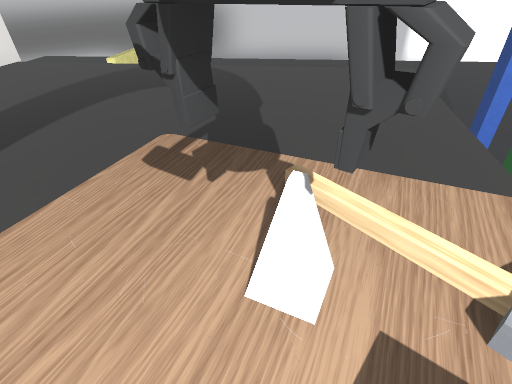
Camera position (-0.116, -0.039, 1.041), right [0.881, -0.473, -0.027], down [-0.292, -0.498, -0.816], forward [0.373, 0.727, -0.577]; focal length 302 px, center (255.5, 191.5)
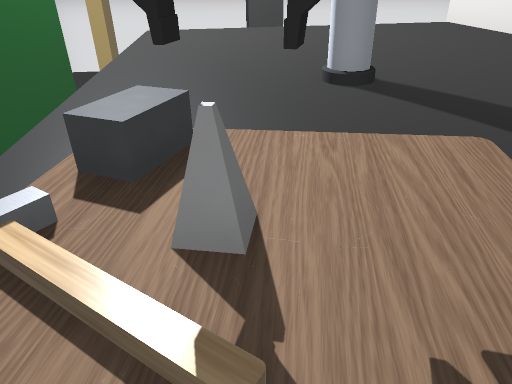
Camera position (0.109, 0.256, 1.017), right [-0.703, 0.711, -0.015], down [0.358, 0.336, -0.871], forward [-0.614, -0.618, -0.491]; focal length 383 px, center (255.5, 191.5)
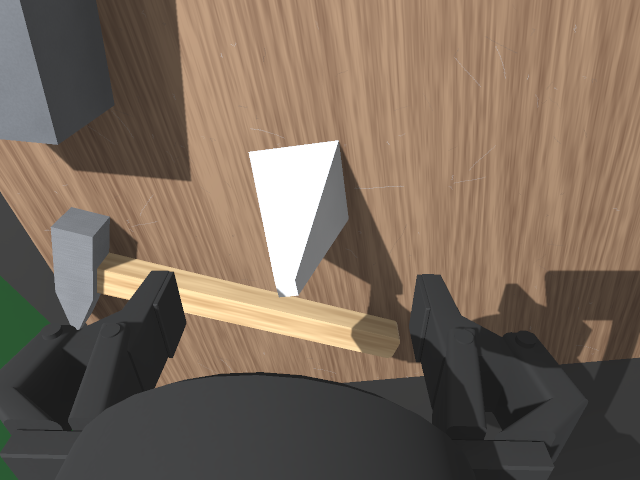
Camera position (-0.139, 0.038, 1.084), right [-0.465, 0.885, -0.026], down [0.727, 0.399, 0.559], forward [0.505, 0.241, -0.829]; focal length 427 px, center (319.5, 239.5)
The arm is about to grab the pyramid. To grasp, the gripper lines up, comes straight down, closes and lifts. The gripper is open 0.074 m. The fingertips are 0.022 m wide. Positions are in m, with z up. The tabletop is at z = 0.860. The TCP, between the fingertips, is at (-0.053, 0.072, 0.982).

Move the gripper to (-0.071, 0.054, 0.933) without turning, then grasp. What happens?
The fingers miss it, and close on air.

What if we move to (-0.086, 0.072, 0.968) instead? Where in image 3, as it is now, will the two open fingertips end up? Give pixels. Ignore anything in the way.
(227, 196) and (468, 198)

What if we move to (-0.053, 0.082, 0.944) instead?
(233, 244) and (419, 246)

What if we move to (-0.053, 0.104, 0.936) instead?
(285, 254) and (459, 256)

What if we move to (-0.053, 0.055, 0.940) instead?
(170, 210) and (359, 212)
